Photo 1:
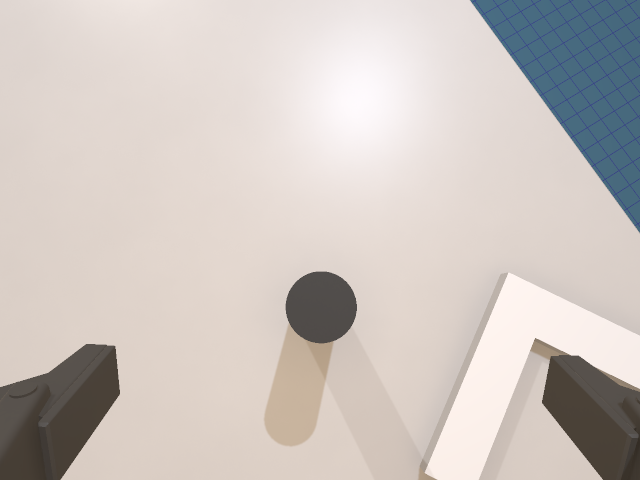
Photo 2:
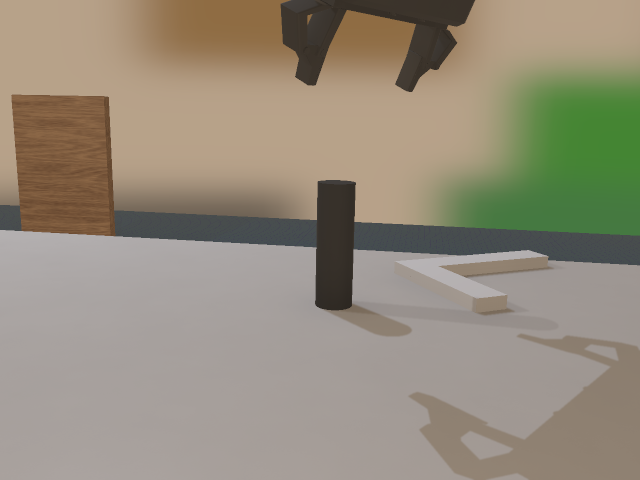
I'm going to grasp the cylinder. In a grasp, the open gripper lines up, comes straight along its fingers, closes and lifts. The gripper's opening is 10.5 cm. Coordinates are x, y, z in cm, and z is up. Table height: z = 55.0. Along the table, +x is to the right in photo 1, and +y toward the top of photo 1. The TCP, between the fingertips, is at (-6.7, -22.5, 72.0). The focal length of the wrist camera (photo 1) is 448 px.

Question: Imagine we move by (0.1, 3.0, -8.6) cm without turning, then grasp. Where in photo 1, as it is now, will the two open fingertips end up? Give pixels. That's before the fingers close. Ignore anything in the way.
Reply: (207, 275) and (442, 281)

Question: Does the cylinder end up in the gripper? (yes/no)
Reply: yes

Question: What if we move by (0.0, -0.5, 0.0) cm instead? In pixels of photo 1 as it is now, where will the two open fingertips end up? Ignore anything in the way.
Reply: (117, 389) and (546, 398)
